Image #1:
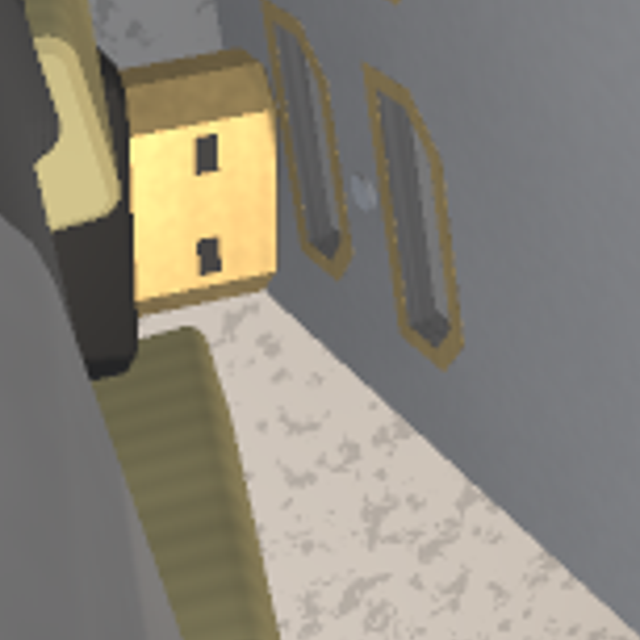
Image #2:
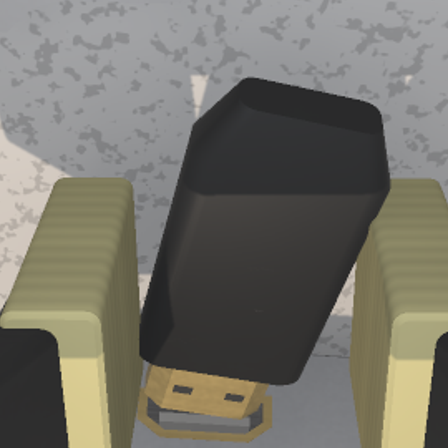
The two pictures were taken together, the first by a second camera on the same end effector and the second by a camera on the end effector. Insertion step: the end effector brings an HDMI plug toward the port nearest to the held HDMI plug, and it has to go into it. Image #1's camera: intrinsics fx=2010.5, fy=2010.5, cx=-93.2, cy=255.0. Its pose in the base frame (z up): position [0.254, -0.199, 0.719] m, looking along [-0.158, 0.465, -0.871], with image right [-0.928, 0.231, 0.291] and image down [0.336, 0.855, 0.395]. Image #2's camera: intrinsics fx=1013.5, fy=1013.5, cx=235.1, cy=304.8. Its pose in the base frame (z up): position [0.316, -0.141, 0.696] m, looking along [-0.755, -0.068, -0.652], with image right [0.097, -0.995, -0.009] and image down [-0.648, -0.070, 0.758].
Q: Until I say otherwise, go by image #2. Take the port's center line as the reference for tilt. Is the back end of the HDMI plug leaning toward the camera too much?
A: No
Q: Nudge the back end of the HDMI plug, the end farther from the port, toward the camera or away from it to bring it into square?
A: Toward the camera
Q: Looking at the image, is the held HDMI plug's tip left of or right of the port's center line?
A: left
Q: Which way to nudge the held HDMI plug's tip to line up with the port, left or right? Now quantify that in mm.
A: right, 1 mm
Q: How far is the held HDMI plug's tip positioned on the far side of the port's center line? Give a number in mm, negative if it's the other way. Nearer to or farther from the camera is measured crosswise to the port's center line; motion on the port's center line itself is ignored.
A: 0
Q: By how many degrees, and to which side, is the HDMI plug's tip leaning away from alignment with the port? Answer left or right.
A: 8 degrees, left
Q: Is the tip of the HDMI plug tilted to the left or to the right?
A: The tip is tilted to the left.
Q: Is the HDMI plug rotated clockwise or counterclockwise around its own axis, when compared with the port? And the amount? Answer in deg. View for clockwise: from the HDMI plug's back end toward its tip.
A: 0 deg
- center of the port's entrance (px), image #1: [310, 148]
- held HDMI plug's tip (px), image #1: [263, 176]
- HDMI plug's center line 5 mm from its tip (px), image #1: [179, 192]
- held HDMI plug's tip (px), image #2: [201, 399]
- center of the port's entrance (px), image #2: [205, 415]
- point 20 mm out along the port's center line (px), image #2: [218, 310]
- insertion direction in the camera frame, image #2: [-0.10, 0.65, 0.76]
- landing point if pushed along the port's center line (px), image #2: [199, 413]
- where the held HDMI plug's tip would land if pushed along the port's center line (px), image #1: [310, 158]
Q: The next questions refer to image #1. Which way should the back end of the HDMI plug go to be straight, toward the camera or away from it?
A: Away from the camera, by 3°.
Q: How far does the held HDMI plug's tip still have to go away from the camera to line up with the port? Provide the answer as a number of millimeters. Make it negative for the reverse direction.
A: -1
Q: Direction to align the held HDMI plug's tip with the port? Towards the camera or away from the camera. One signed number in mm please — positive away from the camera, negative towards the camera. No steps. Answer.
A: -1
